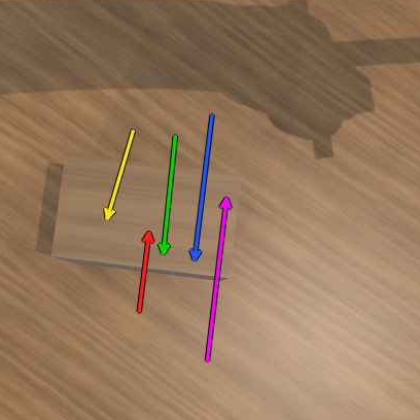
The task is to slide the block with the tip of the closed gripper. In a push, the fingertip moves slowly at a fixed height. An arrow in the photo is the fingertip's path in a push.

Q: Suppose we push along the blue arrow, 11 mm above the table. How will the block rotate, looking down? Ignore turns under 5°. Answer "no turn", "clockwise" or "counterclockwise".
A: clockwise
